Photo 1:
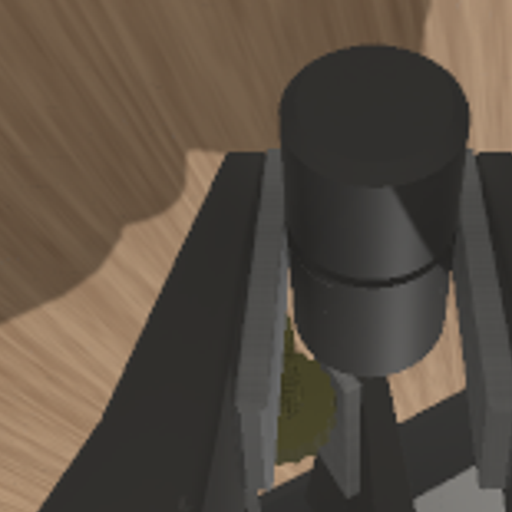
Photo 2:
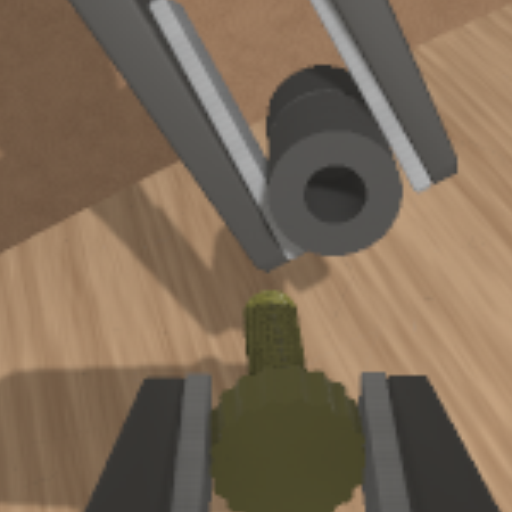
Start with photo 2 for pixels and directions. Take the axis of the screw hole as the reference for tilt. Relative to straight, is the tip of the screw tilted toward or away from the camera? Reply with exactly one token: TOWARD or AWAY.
TOWARD

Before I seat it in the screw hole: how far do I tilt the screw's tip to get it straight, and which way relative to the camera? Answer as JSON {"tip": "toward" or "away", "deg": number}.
{"tip": "away", "deg": 4}

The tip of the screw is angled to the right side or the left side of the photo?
It is angled to the left side.

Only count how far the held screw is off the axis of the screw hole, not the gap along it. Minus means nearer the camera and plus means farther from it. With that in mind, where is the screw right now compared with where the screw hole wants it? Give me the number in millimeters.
+8.8 mm

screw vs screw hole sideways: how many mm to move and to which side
8.3 mm, right

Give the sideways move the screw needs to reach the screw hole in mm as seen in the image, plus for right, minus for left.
+8.3 mm

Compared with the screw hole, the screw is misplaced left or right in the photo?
Left
